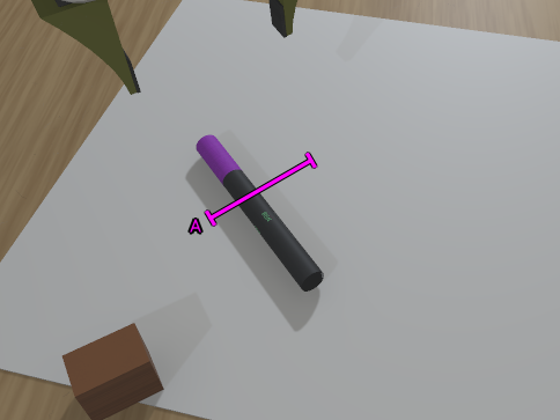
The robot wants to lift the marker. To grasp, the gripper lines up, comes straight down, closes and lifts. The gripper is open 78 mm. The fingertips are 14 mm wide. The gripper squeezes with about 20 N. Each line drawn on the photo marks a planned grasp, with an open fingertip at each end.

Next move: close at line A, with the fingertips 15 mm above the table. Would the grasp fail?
Yes
